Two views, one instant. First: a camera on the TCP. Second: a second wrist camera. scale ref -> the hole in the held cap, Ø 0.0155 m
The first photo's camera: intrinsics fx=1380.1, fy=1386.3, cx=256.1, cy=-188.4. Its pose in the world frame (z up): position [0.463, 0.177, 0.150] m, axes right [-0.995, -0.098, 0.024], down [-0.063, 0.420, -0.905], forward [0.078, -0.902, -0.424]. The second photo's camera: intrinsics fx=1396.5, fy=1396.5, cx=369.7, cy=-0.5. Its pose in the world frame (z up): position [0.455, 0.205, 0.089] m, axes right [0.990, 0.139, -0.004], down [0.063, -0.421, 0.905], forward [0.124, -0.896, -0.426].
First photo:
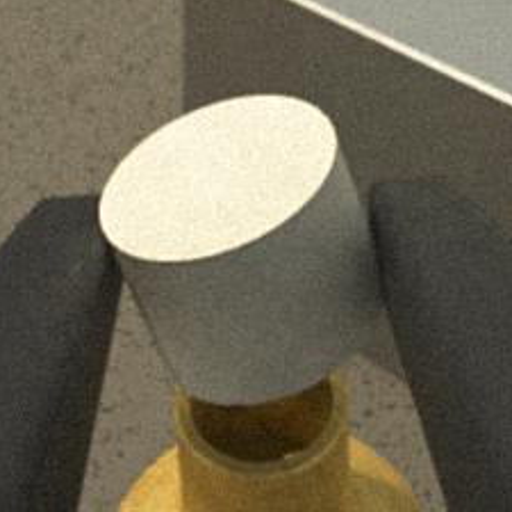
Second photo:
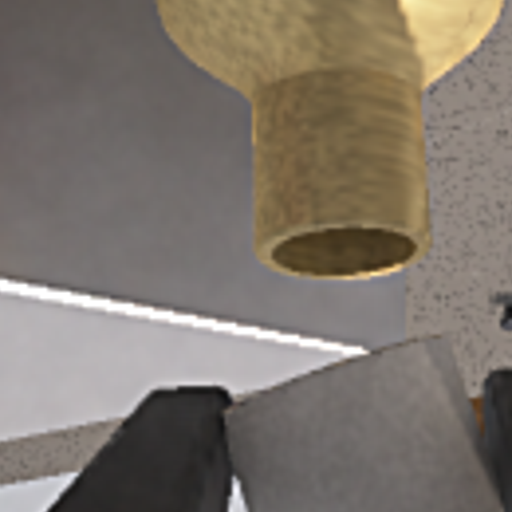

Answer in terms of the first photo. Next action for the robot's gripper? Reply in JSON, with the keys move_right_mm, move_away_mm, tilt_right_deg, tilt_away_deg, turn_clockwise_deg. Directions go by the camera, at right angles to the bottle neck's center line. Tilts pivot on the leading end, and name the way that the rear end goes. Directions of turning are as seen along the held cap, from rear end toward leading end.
{"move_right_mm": -1.2, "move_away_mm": 0.1, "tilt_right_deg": 16, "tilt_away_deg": -8, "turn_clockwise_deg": 0}
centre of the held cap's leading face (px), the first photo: (273, 313)
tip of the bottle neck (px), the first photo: (261, 398)
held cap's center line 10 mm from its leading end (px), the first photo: (232, 210)
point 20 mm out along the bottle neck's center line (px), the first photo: (252, 216)
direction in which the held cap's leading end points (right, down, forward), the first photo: [0.31, 0.89, 0.34]
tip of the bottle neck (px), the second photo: (344, 252)
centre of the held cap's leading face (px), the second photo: (334, 376)
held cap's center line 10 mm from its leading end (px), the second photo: (376, 508)
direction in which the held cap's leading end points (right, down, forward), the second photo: [-0.33, -0.89, 0.33]
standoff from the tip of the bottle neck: 10 mm
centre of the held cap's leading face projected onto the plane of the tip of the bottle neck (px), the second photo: (328, 253)
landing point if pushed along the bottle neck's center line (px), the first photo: (276, 398)
